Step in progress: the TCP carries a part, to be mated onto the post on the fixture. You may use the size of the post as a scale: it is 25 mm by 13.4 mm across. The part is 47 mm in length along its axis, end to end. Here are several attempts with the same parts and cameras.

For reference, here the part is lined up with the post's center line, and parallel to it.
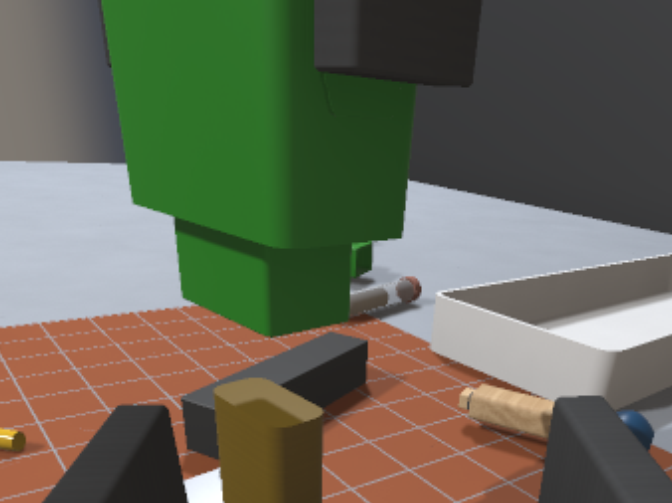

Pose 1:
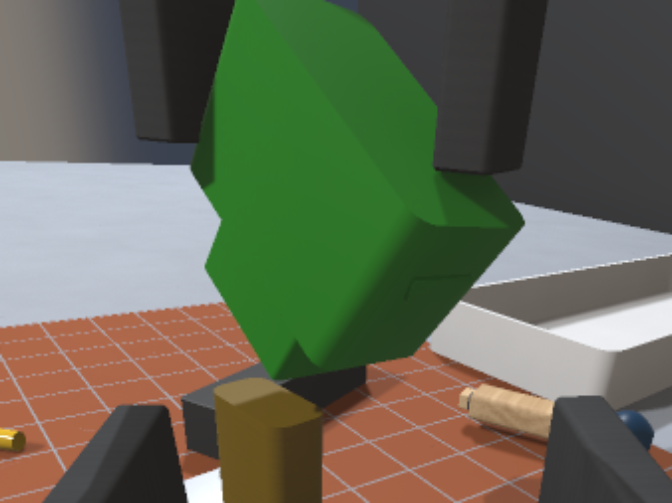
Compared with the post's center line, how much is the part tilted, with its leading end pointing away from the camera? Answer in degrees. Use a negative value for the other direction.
+27

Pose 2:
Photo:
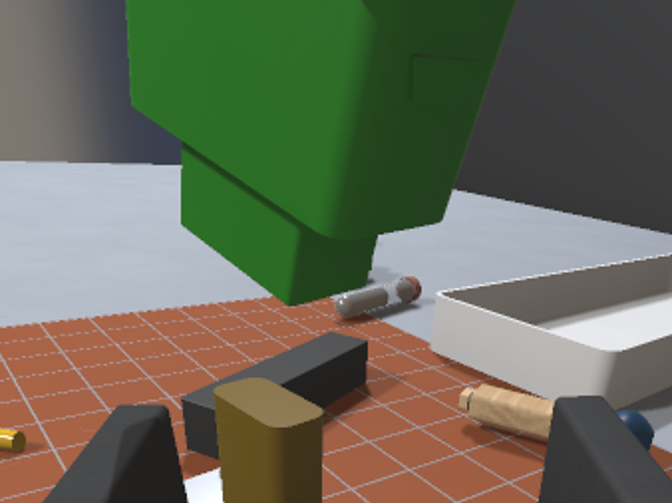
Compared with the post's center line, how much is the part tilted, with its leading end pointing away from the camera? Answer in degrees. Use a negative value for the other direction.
+15

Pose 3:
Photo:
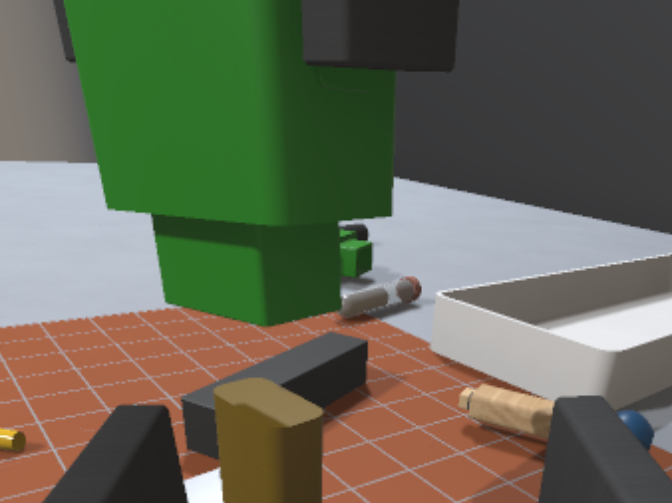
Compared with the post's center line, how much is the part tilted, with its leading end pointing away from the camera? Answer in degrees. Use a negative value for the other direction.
-4
